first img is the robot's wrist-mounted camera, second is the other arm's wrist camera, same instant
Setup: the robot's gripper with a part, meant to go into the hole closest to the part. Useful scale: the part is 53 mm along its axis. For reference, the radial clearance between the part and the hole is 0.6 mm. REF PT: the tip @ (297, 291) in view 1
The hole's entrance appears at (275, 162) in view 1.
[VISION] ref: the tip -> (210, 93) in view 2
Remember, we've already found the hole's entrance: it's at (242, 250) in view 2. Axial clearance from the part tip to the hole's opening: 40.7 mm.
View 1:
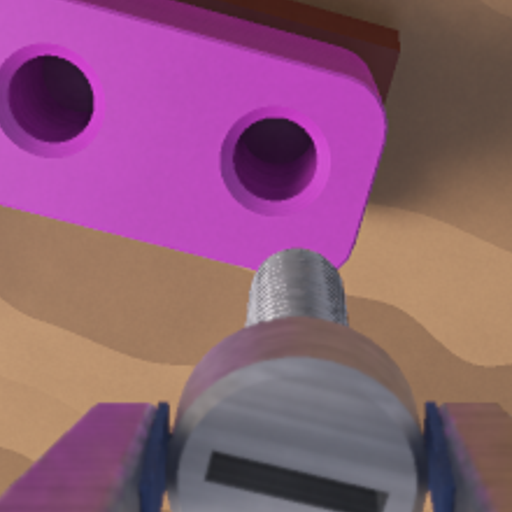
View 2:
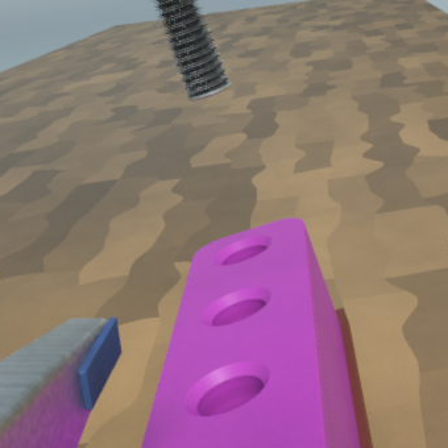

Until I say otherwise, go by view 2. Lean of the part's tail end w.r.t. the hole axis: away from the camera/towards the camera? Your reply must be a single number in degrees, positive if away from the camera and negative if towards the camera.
0
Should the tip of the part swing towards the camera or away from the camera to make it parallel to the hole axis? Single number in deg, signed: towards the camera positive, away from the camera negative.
0
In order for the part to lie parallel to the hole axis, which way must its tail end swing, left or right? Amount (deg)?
0°
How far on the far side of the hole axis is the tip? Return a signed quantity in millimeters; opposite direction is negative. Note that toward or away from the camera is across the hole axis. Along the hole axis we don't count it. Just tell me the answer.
4
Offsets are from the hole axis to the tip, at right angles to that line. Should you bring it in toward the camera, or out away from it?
In toward the camera
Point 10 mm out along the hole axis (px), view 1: (274, 177)
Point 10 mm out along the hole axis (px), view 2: (229, 216)
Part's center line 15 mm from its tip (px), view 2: (187, 33)
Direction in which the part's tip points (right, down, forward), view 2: [0.30, 0.85, 0.44]
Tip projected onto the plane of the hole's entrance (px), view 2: (264, 236)
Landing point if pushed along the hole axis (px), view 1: (297, 209)
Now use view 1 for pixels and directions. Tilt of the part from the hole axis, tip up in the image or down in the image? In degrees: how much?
0°
